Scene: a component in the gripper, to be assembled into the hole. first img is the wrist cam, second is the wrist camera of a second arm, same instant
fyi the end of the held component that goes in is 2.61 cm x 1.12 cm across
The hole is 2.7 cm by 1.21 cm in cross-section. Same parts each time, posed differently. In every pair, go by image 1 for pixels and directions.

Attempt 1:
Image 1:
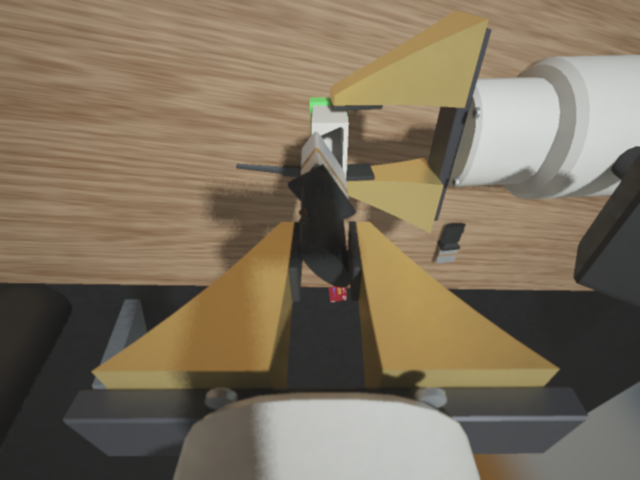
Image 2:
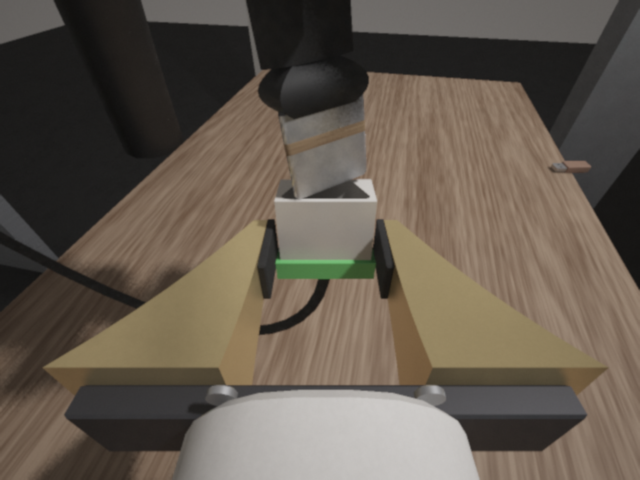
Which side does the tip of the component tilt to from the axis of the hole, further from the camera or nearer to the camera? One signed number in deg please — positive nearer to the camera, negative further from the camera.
7

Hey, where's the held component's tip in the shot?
(321, 158)

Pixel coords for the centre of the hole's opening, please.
(329, 156)

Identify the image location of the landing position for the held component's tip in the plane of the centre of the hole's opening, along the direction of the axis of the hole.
(321, 156)

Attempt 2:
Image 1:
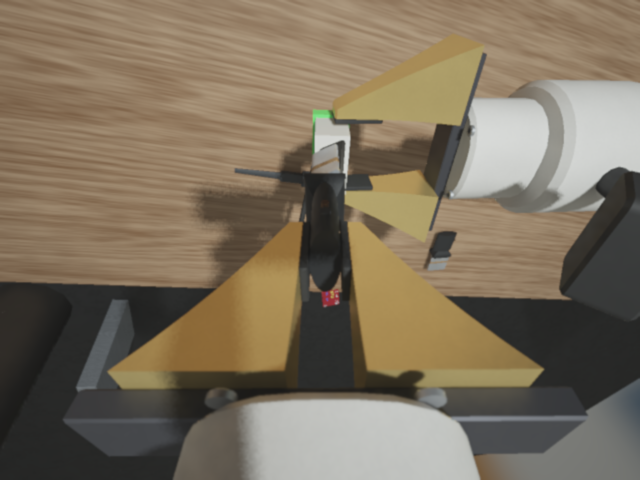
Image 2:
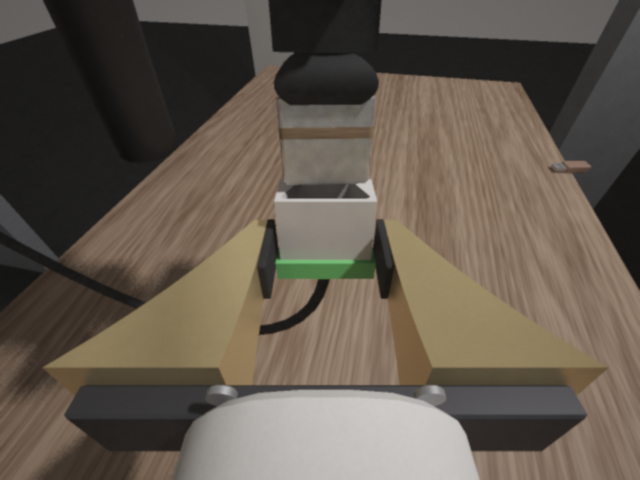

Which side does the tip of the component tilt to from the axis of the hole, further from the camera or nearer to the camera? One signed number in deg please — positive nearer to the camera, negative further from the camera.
0

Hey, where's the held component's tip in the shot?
(324, 170)

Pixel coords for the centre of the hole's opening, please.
(331, 167)

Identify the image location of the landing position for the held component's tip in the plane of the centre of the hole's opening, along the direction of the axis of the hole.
(324, 167)
